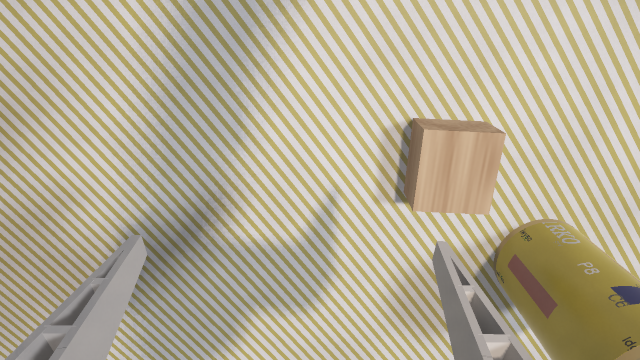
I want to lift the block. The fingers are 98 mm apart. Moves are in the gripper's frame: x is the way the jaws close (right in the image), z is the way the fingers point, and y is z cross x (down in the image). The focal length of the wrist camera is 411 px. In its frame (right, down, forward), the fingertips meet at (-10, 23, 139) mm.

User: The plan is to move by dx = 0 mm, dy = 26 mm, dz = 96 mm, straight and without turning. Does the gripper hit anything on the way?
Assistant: No.

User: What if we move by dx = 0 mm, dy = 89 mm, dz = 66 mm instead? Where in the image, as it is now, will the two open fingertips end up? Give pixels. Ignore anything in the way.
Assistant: (219, 274) and (383, 277)

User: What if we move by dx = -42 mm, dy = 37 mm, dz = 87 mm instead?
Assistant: (139, 180) and (314, 183)

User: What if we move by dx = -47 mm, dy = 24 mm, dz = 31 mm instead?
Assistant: (74, 230) and (300, 235)

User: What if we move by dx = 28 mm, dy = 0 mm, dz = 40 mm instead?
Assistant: (246, 177) and (481, 182)

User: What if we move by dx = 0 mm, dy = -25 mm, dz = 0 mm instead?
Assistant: (125, 185) and (449, 192)

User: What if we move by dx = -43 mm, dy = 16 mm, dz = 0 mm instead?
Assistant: (36, 273) and (308, 279)

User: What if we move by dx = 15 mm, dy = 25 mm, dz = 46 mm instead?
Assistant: (225, 213) and (437, 217)

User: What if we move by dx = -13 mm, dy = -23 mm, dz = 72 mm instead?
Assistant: (161, 92) and (380, 97)
